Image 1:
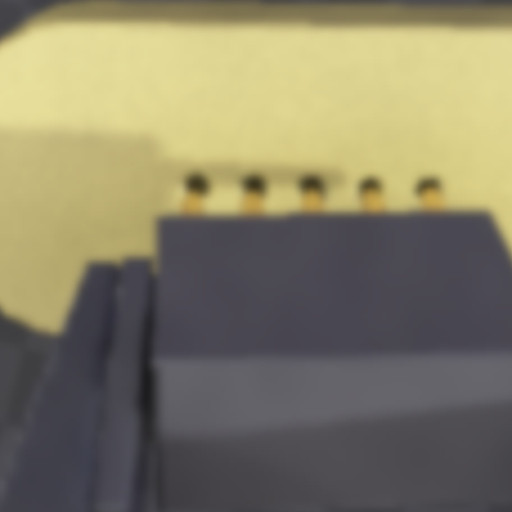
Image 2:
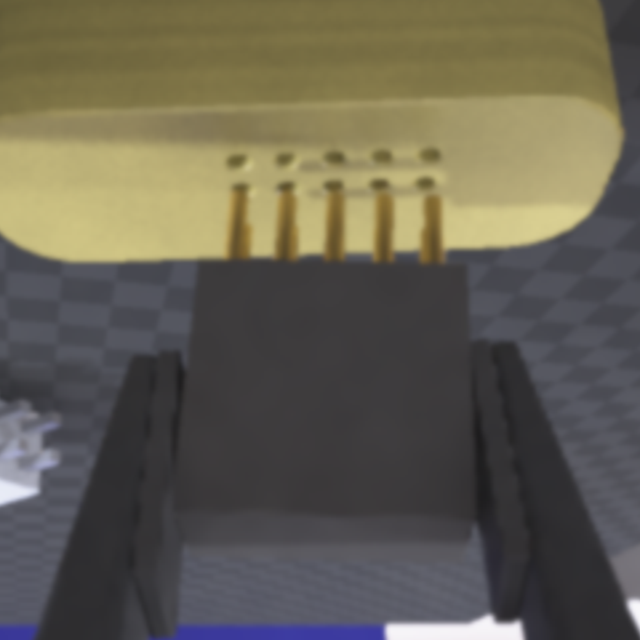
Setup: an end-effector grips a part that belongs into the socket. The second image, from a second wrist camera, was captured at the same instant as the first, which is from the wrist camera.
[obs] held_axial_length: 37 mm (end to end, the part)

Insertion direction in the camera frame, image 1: [0.01, -0.26, 0.97]
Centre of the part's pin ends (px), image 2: (336, 214)
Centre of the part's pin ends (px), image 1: (311, 230)
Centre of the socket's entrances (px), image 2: (333, 174)
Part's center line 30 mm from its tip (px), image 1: (347, 384)
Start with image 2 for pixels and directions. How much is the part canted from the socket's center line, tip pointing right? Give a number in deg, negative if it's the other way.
4
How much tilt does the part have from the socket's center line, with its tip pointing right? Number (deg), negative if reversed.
4
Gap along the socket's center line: 5.1 mm
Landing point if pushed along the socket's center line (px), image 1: (311, 216)
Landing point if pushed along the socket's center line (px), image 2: (333, 174)
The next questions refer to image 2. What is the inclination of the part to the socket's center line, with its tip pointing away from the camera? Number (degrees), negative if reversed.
7
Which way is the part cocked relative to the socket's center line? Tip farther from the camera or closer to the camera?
Farther
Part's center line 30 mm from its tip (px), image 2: (327, 465)
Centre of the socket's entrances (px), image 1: (311, 217)
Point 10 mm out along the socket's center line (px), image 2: (338, 254)
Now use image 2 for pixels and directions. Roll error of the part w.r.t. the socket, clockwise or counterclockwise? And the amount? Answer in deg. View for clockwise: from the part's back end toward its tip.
Counterclockwise, 1°
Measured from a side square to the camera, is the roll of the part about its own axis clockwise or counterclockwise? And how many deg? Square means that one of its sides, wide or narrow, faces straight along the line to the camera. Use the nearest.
Counterclockwise, 2°
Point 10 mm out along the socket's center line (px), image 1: (312, 245)
